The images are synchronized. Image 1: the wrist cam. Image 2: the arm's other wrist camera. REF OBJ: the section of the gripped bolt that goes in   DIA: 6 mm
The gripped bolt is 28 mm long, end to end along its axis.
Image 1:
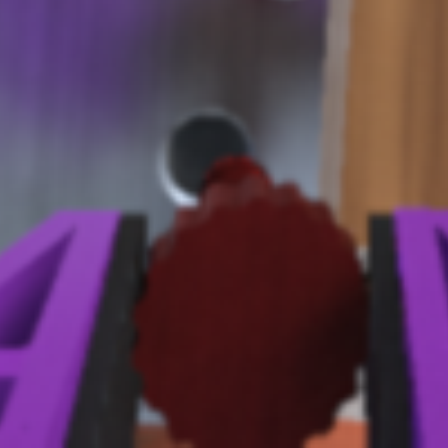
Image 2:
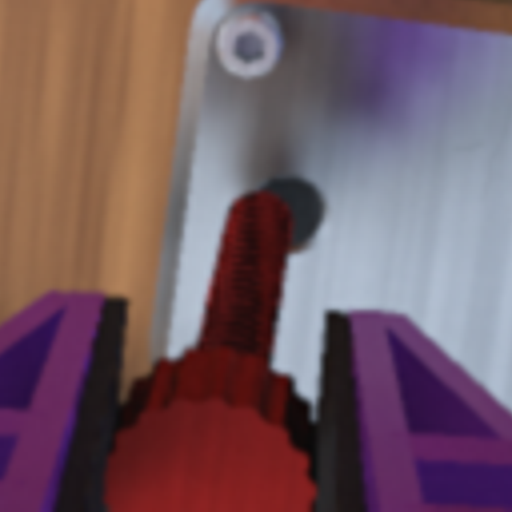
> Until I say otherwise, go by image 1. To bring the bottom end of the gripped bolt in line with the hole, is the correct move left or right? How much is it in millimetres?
2.2 mm left

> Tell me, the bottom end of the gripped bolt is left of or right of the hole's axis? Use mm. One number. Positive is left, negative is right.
-2.2

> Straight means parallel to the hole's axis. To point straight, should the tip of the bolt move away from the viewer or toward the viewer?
toward

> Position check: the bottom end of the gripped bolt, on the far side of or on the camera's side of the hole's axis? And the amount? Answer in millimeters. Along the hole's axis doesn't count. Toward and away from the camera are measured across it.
1.5 mm to the far side

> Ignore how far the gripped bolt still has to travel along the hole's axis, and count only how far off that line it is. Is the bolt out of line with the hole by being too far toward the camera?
No

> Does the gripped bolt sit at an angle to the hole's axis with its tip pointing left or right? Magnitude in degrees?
2° left

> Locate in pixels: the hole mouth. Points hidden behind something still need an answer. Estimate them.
(207, 159)

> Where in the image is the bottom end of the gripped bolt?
(236, 196)

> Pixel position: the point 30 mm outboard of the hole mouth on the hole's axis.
(200, 346)

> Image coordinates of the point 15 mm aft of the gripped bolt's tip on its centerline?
(245, 259)

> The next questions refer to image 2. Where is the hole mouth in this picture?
(287, 214)

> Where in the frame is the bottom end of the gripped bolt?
(259, 219)

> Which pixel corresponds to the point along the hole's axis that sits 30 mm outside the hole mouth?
(259, 463)

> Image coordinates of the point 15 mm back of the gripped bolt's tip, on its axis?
(235, 348)

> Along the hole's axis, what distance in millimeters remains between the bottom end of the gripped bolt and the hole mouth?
3.6 mm

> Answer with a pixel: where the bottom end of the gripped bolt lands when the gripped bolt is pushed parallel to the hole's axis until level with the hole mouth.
(263, 196)

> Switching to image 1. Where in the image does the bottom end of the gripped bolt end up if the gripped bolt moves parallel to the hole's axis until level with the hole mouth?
(235, 177)
